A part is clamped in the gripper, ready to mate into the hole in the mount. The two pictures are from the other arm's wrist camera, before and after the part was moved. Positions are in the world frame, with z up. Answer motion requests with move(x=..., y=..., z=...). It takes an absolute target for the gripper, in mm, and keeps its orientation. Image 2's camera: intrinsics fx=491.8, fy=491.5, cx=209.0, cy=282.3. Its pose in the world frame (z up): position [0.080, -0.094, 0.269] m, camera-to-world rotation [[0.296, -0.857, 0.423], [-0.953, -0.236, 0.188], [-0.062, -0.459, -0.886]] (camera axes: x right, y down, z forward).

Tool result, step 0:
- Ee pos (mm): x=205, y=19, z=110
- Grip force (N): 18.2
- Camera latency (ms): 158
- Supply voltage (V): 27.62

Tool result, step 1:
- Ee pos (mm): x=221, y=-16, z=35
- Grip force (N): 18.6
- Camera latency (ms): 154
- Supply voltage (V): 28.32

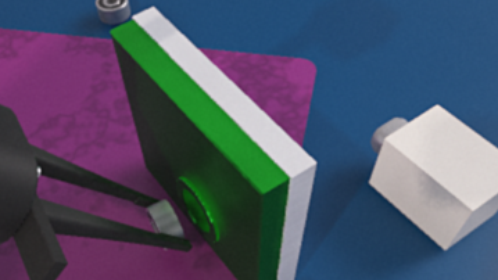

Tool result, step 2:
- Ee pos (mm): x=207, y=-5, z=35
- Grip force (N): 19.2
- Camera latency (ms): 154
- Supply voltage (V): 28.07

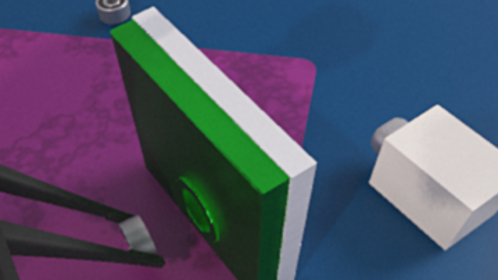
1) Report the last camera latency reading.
154 ms
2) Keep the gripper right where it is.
move(x=207, y=-5, z=35)
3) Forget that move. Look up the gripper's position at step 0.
x=205, y=19, z=110
